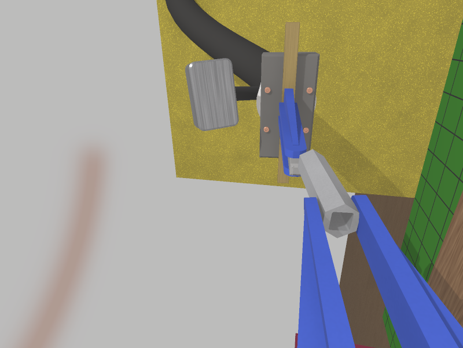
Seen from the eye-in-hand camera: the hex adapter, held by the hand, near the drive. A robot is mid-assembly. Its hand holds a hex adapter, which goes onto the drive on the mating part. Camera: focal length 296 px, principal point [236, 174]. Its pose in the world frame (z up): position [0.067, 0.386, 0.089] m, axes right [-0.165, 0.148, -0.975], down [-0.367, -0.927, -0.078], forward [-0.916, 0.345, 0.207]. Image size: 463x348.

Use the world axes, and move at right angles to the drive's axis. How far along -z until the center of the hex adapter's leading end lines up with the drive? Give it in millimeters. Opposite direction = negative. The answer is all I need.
-5.7
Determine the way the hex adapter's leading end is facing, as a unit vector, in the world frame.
[-0.68, 0.71, 0.19]
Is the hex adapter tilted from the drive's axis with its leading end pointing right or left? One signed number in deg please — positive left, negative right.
5
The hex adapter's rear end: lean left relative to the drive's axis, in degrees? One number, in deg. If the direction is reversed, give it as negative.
-5
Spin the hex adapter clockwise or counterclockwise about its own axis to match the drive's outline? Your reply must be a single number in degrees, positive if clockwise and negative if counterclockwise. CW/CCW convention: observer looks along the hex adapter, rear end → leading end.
-3
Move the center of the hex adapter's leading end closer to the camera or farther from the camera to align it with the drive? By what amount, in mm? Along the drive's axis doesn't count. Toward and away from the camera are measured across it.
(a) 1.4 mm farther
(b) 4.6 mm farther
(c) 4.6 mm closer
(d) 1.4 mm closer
b
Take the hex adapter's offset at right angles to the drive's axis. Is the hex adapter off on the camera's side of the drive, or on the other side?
the camera's side
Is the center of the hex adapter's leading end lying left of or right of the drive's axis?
Right
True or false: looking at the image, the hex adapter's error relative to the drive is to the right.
True
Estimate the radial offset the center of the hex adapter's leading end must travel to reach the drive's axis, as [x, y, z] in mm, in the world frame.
[-4.2, -4.8, 5.7]
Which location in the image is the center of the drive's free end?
[296, 170]
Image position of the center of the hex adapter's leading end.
[310, 161]
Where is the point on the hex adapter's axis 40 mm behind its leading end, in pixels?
[333, 207]
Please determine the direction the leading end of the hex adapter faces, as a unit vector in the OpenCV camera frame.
[0.03, -0.42, 0.91]
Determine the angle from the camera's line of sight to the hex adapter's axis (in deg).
26°
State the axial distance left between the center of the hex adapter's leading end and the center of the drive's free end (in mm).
3.4 mm
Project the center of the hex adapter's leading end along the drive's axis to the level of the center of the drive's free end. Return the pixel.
[309, 159]
